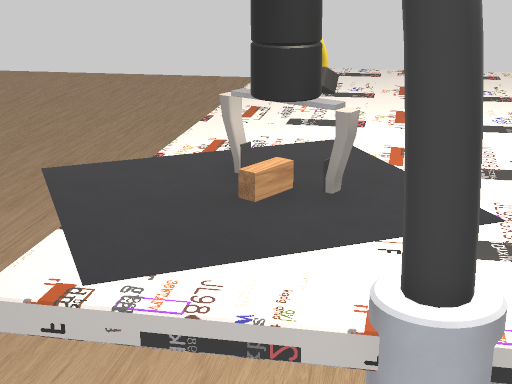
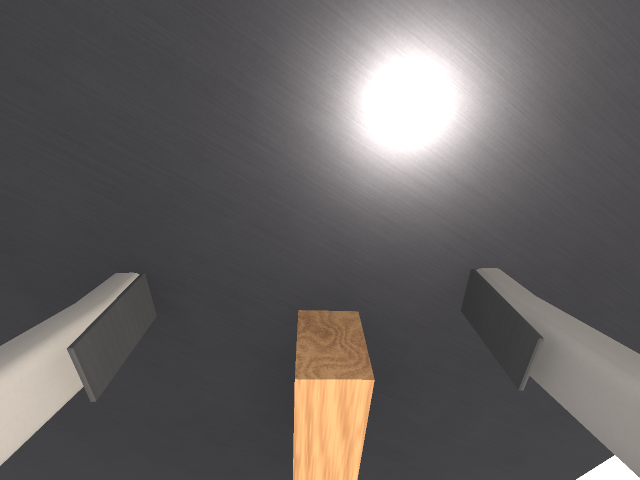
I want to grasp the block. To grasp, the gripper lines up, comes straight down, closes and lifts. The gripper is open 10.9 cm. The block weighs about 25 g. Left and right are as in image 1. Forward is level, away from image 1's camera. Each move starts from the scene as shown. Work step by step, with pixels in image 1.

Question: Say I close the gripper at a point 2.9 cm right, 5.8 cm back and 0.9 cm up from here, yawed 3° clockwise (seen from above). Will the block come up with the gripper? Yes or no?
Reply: Open fingertips: (275, 178) and (361, 200)
Their height above the table: 1.1 cm
Way in: a finger hits the block at (269, 162).
Answer: No

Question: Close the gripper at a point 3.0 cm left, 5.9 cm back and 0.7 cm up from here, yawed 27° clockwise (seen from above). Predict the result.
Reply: Open fingertips: (236, 177) and (281, 206)
Their height above the table: 1.0 cm
Way in: clear.
The fingers overlap it by 2.1 cm from their tips.
Width at the pads: 3.1 cm
Once gripped, the pads press on it about 5° from head-on.
Weight: about 25 g
Center of mass: (266, 178), 2.1 cm horizontally from the middle of where it's gripped
The pads can hold that.
Answer: It's held firmly, and lifts cleanly.

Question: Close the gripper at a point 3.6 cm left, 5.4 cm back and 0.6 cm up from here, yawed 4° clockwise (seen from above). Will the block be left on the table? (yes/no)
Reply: Open fingertips: (214, 180) and (293, 202)
Their height above the table: 0.8 cm
Way in: clear.
The fingers overlap it by 2.3 cm from their tips.
Width at the pads: 2.2 cm
Once gripped, the pads press on it head-on.
Weight: about 25 g
Center of mass: (266, 178), 2.6 cm horizontally from the middle of where it's gripped
The pads can hold that.
Answer: no

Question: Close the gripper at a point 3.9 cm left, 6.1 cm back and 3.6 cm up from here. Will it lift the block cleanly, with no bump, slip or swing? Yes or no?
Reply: Open fingertips: (207, 156) and (293, 173)
Their height above the table: 3.8 cm
Way in: clear.
Between the pads: nothing. They close 0.8 cm short of it.
Answer: No

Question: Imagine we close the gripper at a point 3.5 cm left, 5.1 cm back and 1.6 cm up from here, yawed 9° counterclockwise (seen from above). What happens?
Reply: Open fingertips: (207, 173) and (301, 187)
Their height above the table: 1.8 cm
Way in: clear.
The fingers overlap it by 1.2 cm from their tips.
Width at the pads: 2.5 cm
Once gripped, the pads press on it head-on.
Weight: about 25 g
Center of mass: (266, 178), 2.1 cm horizontally from the middle of where it's gripped
The pads can hold that.
Answer: It's held firmly, and lifts cleanly.

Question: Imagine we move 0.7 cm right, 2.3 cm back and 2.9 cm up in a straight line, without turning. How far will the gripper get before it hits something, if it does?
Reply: Path of the gripper's tip: (285, 180) to (292, 160)
Height above the table: 0.2 cm to 3.1 cm
Nothing is in the way.
Answer: All the way

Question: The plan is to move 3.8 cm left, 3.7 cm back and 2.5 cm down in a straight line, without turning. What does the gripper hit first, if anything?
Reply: Path of the gripper's tip: (285, 180) to (250, 213)
Height above the table: 0.2 cm to -2.3 cm
After 0.6 cm, a finger hits the table at (329, 191).
Answer: The table

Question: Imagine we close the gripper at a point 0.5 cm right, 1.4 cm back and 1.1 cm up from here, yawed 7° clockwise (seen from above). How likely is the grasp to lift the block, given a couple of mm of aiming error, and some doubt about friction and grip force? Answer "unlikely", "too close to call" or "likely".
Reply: Open fingertips: (254, 164) and (330, 184)
Their height above the table: 1.4 cm
Way in: clear.
The fingers overlap it by 1.7 cm from their tips.
Width at the pads: 2.1 cm
Once gripped, the pads press on it head-on.
Weight: about 25 g
Center of mass: (266, 178), 2.9 cm horizontally from the middle of where it's gripped
The pads can hold that.
Answer: likely
